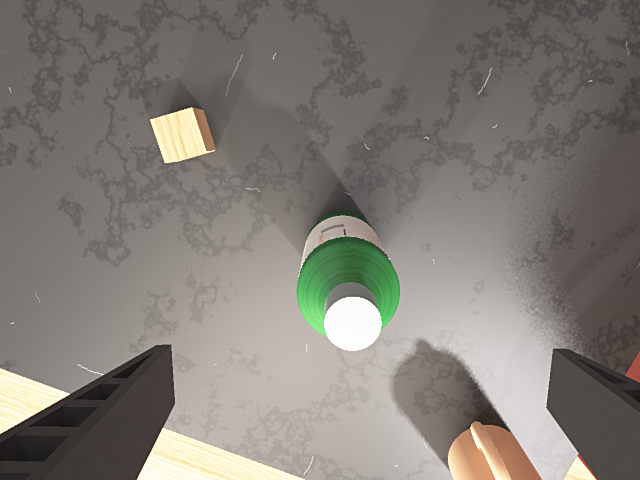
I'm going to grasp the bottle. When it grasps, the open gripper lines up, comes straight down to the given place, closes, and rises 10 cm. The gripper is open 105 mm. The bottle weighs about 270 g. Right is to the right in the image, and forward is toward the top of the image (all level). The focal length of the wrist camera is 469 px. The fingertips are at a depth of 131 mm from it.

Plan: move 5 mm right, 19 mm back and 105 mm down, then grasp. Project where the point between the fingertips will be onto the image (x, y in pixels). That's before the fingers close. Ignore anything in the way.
[355, 310]

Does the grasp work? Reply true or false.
true
